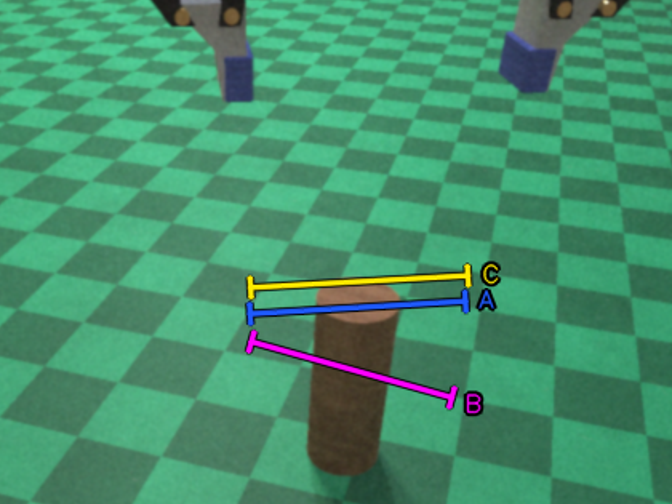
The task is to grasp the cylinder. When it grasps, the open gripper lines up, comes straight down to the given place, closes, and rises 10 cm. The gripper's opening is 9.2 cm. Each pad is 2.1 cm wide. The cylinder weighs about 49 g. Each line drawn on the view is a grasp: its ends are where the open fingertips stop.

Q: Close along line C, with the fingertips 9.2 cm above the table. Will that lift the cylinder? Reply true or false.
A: false
